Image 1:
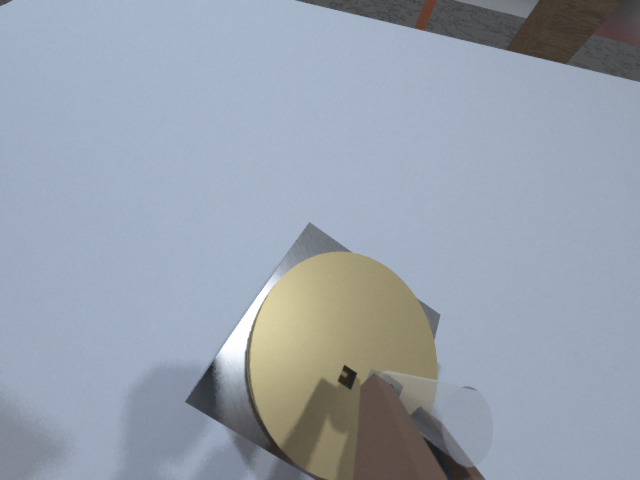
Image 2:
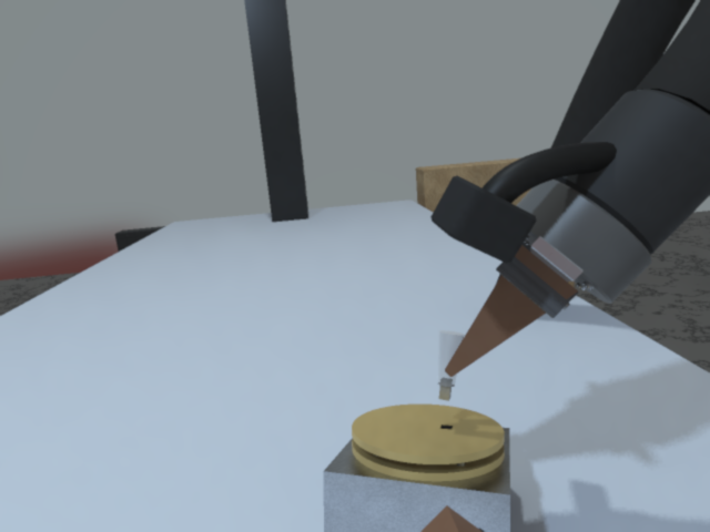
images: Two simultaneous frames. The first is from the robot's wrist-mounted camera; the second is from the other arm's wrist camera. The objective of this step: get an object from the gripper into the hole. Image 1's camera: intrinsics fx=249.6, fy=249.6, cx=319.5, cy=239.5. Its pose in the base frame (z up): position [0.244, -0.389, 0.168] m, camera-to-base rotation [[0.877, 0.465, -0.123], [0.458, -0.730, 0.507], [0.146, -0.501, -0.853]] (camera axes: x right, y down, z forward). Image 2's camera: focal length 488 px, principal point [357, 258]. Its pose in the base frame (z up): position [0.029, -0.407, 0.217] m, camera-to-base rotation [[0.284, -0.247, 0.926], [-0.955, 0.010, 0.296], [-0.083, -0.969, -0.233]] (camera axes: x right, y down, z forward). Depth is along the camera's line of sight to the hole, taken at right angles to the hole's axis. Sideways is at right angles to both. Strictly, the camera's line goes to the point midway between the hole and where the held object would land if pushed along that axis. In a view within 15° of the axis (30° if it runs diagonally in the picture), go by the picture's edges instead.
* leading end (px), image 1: [373, 381]
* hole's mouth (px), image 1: [347, 377]
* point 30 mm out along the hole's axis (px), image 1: [396, 387]
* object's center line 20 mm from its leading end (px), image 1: [413, 399]
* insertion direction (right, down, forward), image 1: [-0.36, 0.37, 0.86]
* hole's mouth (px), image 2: [446, 427]
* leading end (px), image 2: [444, 398]
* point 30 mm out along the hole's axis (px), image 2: [445, 371]
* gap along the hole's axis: 14.7 mm
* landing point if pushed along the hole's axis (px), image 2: [444, 425]
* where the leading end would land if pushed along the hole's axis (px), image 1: [352, 376]
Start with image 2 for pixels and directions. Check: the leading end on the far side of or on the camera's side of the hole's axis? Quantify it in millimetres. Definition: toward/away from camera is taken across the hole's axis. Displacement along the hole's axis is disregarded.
1.9 mm to the far side
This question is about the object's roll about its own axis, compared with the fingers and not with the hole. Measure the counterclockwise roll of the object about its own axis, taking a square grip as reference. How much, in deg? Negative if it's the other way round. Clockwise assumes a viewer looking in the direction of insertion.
0
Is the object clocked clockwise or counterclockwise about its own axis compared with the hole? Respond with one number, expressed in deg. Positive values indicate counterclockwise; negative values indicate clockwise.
-3
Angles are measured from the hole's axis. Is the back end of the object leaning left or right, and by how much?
Right, 6°
